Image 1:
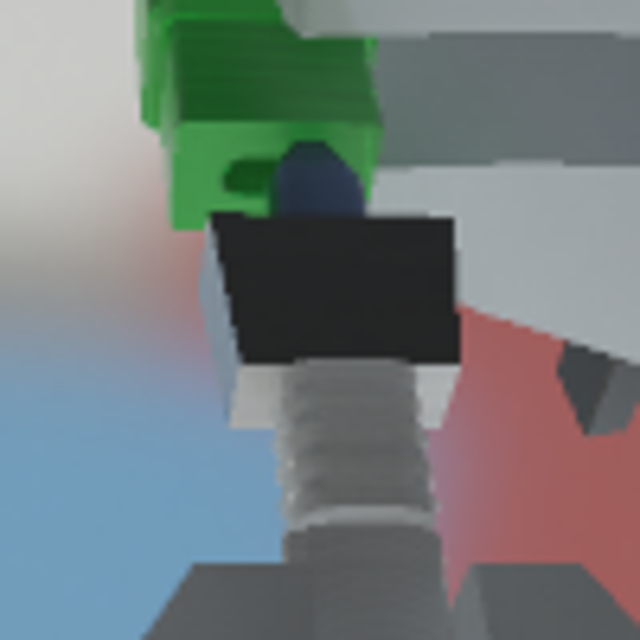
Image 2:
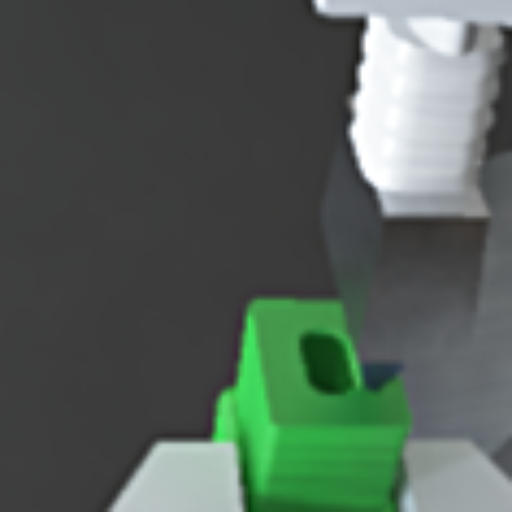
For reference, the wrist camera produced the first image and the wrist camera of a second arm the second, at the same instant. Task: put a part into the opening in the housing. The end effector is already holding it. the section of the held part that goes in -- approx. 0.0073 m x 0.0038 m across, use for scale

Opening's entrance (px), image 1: [273, 178]
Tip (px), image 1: [308, 149]
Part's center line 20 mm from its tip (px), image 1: [338, 362]
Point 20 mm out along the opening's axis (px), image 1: [300, 385]
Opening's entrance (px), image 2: [328, 360]
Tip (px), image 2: [371, 378]
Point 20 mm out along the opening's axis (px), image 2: [366, 168]
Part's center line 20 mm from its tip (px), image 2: [409, 185]
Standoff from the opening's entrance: 0.2 mm
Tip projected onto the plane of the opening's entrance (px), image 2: [371, 379]
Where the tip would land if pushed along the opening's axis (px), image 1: [308, 147]
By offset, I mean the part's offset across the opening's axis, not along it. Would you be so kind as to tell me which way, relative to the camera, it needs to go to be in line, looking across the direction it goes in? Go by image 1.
Away from the camera
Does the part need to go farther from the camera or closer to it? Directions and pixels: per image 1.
Farther from the camera, by 2.8 mm.
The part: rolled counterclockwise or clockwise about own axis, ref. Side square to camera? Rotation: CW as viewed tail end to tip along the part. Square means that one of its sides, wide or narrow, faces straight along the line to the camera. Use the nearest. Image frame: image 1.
Clockwise
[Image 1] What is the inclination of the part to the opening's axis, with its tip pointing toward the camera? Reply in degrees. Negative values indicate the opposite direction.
+1
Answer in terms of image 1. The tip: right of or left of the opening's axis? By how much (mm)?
2.9 mm right
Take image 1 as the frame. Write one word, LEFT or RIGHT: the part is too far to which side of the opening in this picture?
RIGHT
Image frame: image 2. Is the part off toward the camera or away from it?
toward
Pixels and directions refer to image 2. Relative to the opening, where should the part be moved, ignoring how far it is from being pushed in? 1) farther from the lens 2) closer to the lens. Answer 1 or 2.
1
